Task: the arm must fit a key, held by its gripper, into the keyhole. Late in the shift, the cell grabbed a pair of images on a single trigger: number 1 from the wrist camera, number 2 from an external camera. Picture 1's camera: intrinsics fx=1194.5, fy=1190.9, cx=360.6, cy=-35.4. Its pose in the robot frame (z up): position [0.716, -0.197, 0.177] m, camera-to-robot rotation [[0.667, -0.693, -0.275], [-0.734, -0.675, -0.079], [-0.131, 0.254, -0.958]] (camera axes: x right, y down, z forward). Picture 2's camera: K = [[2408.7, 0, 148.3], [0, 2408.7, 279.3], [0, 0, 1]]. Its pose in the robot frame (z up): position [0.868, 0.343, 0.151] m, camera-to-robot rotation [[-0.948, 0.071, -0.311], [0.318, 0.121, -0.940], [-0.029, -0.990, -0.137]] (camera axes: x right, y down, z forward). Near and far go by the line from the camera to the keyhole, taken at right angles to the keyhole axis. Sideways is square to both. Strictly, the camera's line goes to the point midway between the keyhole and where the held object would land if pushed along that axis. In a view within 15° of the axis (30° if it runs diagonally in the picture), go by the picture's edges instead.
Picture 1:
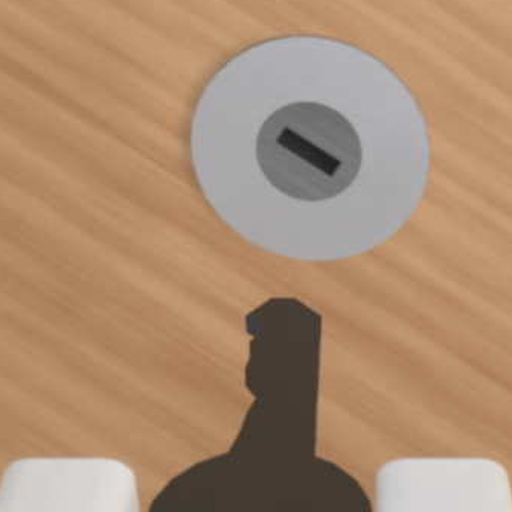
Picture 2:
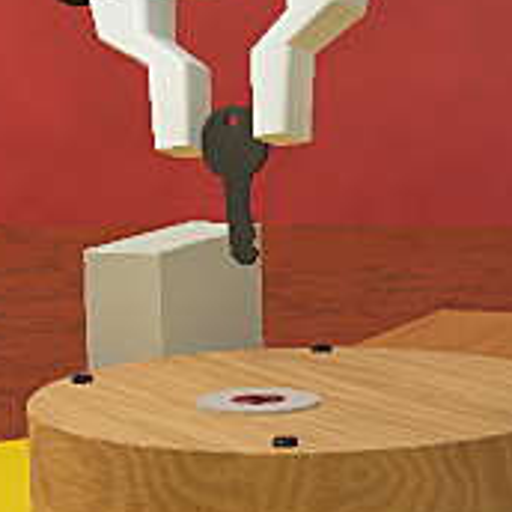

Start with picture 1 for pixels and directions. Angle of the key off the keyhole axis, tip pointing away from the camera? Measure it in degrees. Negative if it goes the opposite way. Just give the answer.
-2

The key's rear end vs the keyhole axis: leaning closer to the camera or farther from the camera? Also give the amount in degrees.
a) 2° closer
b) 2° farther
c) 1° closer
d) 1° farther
b

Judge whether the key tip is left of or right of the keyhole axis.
Right

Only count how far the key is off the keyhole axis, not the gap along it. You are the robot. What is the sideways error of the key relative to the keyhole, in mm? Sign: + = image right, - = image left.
+3.8 mm

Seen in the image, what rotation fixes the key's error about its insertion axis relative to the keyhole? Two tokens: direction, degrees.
clockwise 32

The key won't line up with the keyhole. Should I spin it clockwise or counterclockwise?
Spin it 32° clockwise.

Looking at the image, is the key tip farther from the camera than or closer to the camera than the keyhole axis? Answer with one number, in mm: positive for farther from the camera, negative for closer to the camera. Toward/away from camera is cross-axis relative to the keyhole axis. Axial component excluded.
0.7

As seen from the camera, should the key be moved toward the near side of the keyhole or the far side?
near

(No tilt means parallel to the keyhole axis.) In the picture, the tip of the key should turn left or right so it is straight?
right

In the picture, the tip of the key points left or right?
left
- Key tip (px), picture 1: (283, 305)
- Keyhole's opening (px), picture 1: (308, 151)
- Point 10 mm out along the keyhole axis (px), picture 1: (294, 184)
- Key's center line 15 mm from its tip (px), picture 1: (273, 406)
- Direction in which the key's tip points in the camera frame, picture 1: [0.00, -0.34, 0.94]
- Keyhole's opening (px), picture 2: (258, 399)
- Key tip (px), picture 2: (247, 264)
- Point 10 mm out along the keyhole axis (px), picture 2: (257, 360)
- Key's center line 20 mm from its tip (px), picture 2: (239, 186)
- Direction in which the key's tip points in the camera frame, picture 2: [0.10, 0.99, 0.00]
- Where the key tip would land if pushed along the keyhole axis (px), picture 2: (250, 396)
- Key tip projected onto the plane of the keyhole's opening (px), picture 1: (333, 167)
